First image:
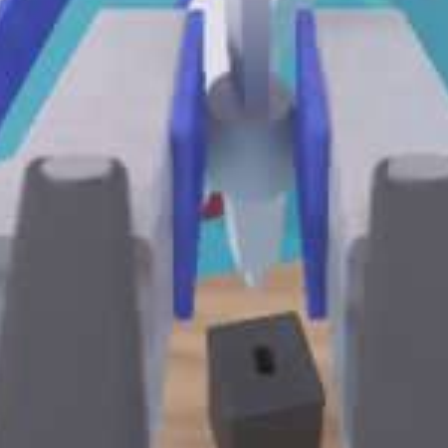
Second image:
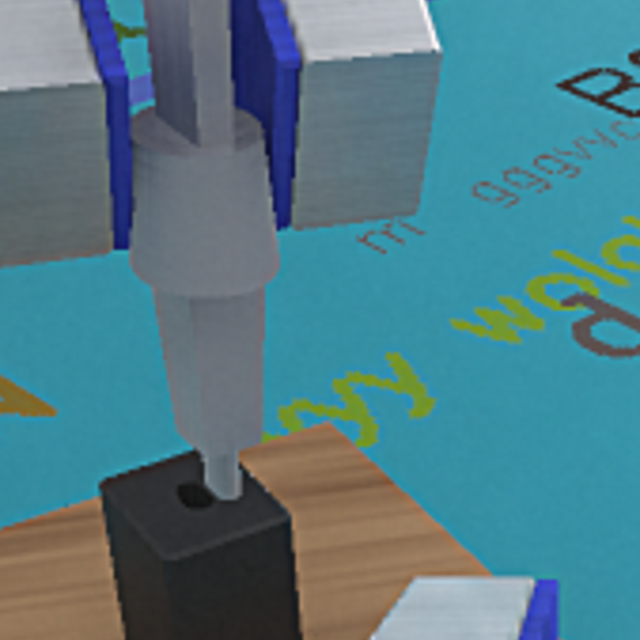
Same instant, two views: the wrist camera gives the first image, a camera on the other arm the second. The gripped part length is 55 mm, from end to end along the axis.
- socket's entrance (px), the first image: (264, 360)
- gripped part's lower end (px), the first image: (254, 280)
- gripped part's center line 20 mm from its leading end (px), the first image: (251, 158)
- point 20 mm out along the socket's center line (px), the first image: (268, 243)
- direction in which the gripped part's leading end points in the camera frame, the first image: [0.02, 0.74, 0.67]
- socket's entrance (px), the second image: (193, 496)
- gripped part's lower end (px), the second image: (223, 488)
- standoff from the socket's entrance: 5 mm
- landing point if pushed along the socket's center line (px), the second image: (229, 544)
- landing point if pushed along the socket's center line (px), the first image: (254, 309)
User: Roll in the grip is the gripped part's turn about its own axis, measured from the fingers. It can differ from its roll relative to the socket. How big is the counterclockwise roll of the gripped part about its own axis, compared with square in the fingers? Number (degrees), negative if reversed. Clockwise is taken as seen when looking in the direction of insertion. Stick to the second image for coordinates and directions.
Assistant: 16
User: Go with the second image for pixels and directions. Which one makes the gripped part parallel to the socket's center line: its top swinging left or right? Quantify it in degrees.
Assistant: 2 degrees left
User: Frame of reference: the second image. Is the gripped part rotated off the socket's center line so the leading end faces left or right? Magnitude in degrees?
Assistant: 2 degrees left
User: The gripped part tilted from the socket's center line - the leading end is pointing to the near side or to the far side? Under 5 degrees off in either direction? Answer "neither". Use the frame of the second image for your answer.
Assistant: neither
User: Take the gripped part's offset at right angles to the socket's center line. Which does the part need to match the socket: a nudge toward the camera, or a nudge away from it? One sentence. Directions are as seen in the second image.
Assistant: It needs a nudge away from the camera.
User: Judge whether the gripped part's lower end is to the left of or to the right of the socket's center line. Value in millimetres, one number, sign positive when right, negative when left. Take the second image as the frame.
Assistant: 2
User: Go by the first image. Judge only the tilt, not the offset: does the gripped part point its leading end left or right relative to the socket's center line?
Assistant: right
